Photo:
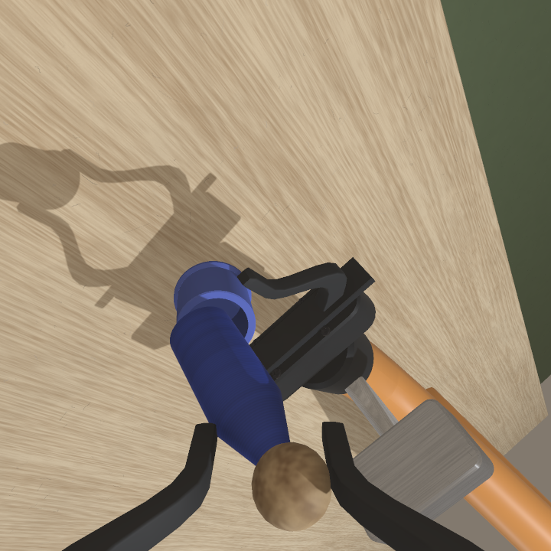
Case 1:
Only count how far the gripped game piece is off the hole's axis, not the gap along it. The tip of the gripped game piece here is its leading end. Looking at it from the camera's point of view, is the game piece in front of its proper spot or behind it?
front

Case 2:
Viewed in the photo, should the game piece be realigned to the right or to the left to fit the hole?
Right

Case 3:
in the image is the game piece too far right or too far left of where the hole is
too far left

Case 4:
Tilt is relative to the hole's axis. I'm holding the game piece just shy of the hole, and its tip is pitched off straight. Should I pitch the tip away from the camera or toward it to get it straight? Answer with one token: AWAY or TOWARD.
AWAY

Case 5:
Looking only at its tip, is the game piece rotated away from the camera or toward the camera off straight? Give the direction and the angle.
Toward the camera, 14°

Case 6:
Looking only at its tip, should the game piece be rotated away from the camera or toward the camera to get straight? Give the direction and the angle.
Away from the camera, 14°

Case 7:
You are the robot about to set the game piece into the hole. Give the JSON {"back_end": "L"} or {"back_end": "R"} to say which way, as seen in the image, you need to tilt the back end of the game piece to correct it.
{"back_end": "L"}
